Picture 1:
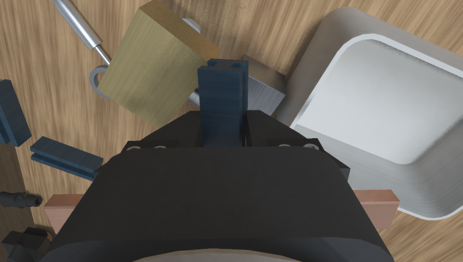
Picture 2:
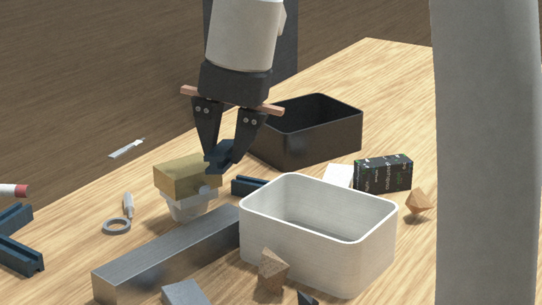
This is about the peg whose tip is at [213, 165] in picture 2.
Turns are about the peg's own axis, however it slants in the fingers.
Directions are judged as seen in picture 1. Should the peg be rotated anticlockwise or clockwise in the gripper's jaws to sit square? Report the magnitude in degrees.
15° anticlockwise
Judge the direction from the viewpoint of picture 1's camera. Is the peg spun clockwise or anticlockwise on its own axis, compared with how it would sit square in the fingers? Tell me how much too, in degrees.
15° clockwise
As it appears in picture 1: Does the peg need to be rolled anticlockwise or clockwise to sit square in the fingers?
Anticlockwise
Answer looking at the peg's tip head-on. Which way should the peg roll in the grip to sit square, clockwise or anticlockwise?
Clockwise
